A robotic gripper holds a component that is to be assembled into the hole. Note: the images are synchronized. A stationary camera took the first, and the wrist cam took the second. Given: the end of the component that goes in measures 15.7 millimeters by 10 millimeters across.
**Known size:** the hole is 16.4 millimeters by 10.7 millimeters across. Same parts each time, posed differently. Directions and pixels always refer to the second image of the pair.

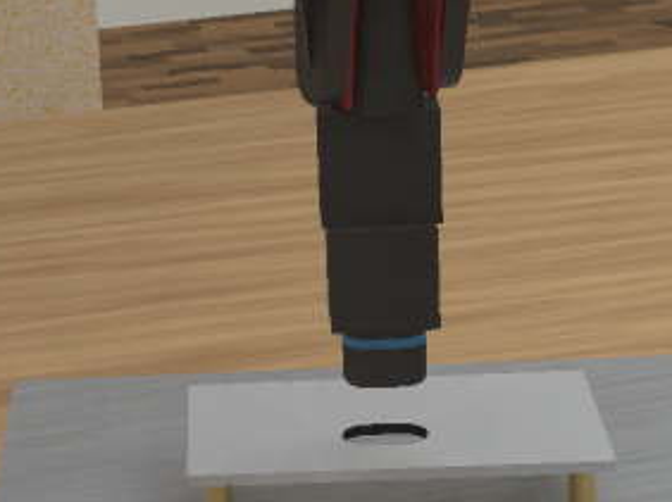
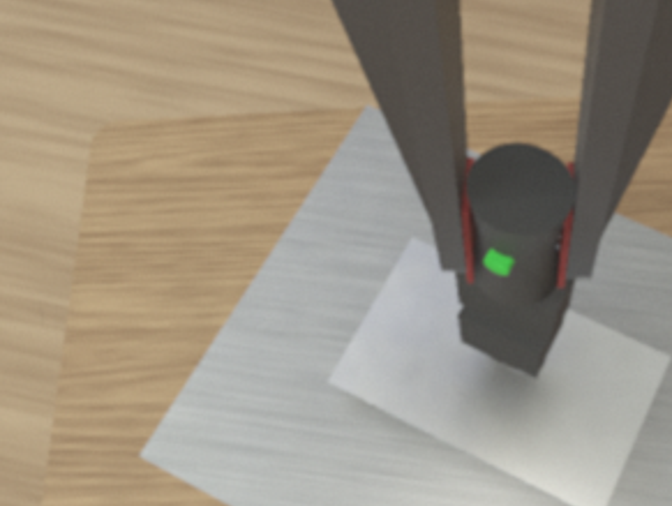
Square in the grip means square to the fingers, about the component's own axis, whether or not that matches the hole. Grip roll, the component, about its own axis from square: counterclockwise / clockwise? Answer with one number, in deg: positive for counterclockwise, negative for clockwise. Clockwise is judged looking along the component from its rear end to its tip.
-23
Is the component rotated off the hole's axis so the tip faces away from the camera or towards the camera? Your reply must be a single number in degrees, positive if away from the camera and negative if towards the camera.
0
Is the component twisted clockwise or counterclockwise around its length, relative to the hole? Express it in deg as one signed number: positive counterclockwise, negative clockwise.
0
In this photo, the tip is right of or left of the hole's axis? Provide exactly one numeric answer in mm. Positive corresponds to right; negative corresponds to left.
-1.4
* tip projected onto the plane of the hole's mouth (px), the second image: (510, 359)
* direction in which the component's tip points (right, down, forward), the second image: [0.00, 0.38, 0.93]

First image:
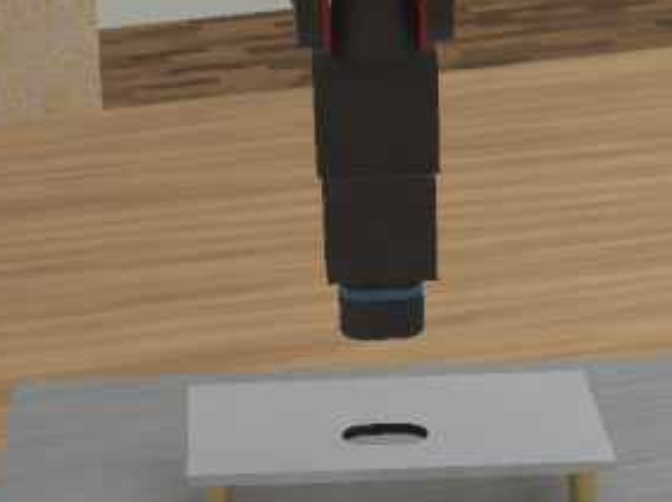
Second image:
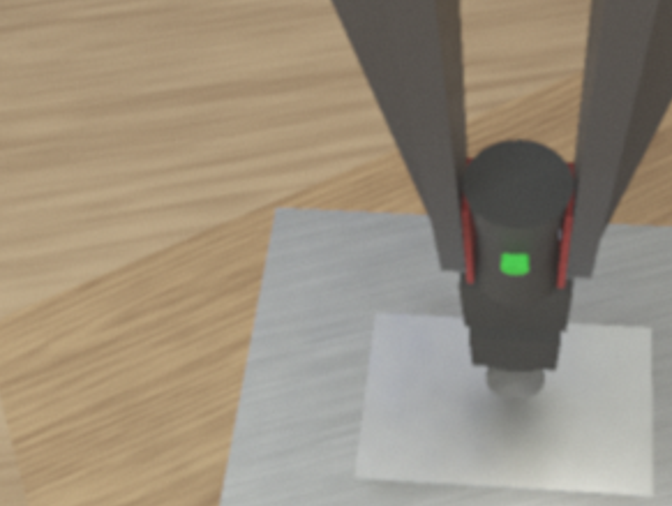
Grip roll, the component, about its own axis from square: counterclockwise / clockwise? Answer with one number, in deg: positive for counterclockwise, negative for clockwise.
0
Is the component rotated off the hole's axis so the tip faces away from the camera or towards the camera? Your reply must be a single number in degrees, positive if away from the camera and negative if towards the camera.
0
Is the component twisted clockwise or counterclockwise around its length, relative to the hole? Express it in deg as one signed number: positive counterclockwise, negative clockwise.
0
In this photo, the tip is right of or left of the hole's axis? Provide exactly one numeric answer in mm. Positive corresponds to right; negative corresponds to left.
0.0
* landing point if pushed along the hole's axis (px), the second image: (515, 377)
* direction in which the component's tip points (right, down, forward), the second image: [0.02, 0.41, 0.91]

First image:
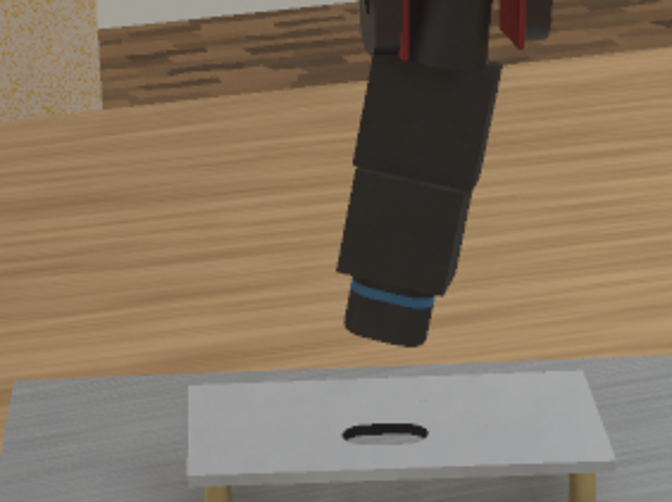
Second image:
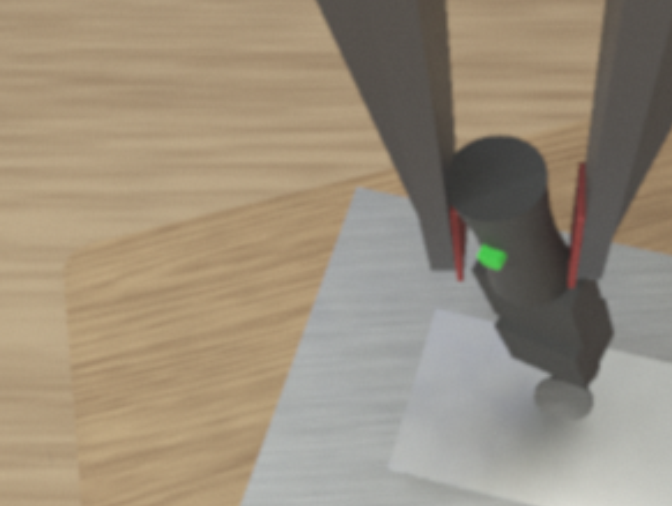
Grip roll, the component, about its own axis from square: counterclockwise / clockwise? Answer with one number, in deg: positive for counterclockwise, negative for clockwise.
-25
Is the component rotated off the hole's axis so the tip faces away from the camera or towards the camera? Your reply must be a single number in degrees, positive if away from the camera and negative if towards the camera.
0
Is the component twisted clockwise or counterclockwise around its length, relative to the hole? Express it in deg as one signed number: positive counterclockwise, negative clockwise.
-14
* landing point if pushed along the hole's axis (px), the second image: (565, 387)
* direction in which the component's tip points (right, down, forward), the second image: [0.22, 0.44, 0.87]

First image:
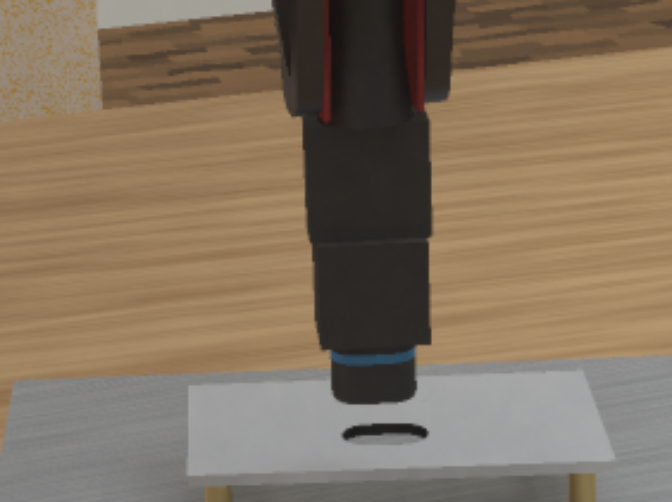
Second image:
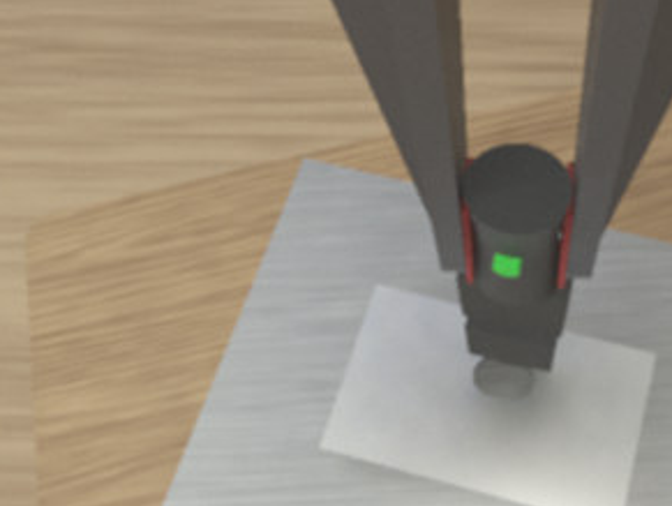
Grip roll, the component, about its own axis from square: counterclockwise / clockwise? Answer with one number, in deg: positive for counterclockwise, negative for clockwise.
-10
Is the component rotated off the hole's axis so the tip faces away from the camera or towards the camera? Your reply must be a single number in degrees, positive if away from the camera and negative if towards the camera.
0
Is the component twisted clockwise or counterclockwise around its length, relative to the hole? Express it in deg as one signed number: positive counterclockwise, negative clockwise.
2
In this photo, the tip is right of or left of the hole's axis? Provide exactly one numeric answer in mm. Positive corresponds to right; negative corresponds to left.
3.7
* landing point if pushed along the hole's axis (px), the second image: (516, 359)
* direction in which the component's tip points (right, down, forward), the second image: [0.03, 0.38, 0.92]

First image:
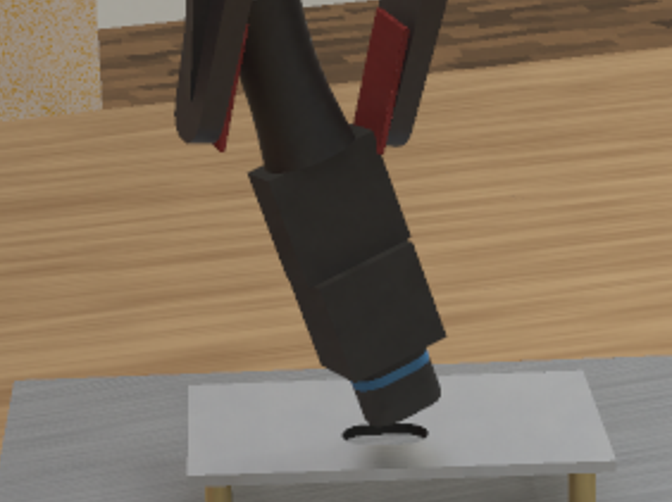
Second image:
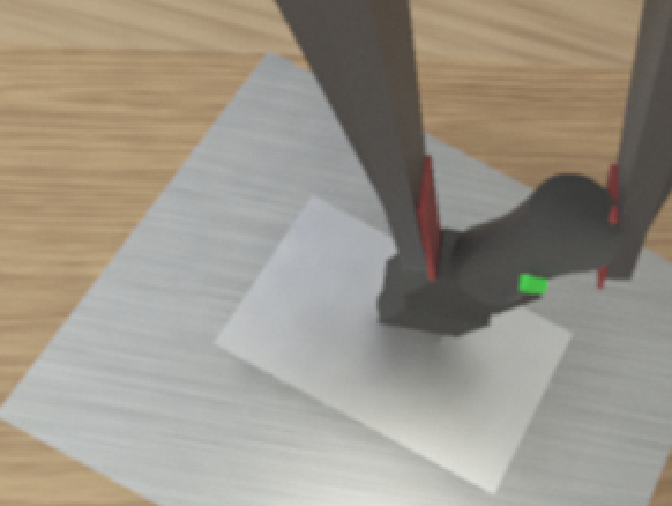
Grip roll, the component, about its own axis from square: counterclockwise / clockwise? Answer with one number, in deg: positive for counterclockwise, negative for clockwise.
-2
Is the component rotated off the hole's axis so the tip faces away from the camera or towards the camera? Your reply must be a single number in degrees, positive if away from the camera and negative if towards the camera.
4
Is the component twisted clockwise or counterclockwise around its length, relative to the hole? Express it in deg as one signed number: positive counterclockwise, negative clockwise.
23
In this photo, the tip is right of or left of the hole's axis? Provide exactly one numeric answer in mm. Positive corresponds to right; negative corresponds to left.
-3.6
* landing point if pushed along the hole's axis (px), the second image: (404, 313)
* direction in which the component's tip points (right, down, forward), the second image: [-0.41, 0.20, 0.89]

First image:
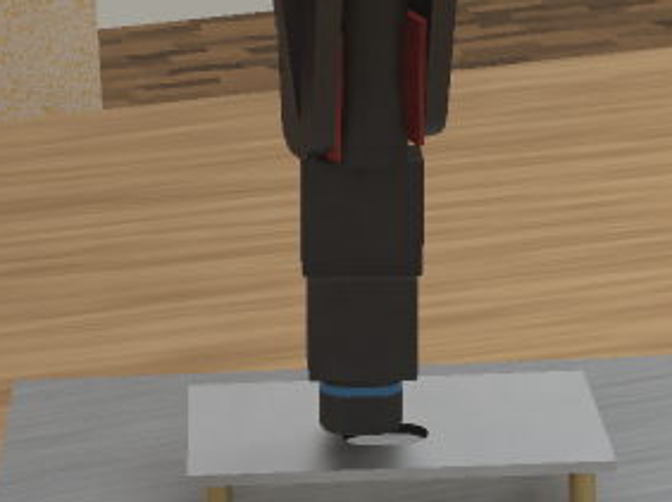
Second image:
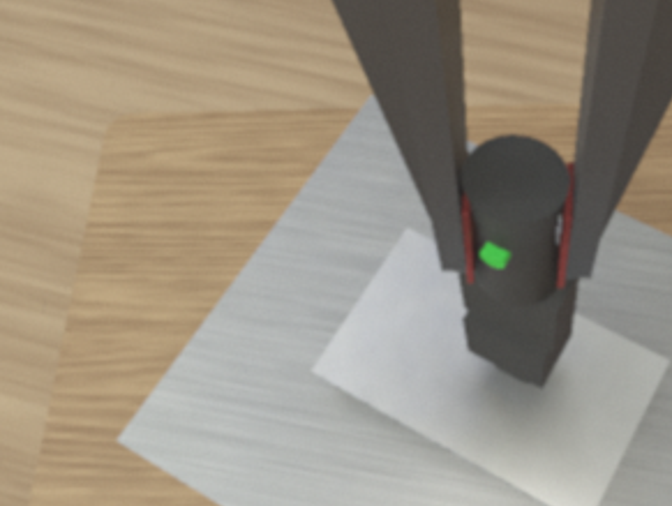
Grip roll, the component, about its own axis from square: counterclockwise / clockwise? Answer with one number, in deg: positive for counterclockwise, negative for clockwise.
-25
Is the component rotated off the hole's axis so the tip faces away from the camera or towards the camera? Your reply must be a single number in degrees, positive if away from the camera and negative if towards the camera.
-2
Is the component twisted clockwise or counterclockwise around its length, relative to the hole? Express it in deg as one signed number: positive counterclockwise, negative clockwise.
0
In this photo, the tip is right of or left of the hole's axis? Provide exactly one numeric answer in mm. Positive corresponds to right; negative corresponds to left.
3.1
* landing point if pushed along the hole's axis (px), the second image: (520, 362)
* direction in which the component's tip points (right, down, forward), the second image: [0.04, 0.43, 0.90]
